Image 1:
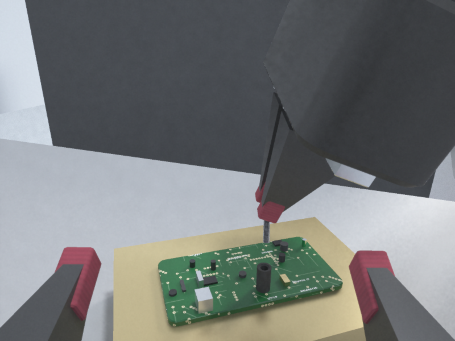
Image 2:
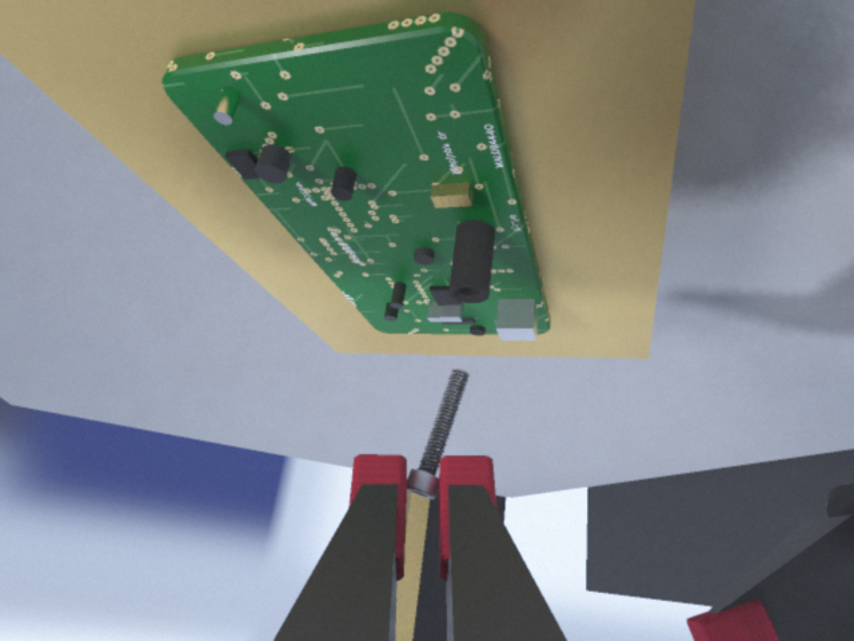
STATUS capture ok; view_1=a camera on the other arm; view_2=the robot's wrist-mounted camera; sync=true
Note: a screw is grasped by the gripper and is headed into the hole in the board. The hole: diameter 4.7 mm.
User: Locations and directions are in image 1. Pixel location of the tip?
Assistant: (266, 242)
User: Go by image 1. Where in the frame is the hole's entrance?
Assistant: (264, 267)
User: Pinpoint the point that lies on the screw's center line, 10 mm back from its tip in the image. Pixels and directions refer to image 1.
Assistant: (266, 226)
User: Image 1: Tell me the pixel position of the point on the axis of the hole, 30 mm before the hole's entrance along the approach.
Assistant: (266, 224)
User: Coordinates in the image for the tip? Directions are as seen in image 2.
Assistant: (460, 372)
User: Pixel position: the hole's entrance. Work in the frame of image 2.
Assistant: (468, 294)
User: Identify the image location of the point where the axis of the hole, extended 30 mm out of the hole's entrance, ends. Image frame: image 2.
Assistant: (453, 429)
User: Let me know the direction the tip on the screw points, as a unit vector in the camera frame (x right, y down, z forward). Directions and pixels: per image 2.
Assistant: [0.33, -0.86, 0.38]
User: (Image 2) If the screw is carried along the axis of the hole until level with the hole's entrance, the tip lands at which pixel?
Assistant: (469, 293)
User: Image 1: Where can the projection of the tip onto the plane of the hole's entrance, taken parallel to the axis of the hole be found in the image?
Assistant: (264, 267)
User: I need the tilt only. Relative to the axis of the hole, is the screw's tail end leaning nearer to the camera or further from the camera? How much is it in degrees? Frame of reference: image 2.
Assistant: Nearer, 1 deg
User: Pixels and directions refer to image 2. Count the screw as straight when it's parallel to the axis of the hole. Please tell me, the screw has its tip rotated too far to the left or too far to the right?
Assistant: Too far to the right.
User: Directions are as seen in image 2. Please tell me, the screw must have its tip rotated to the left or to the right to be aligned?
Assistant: To the left.
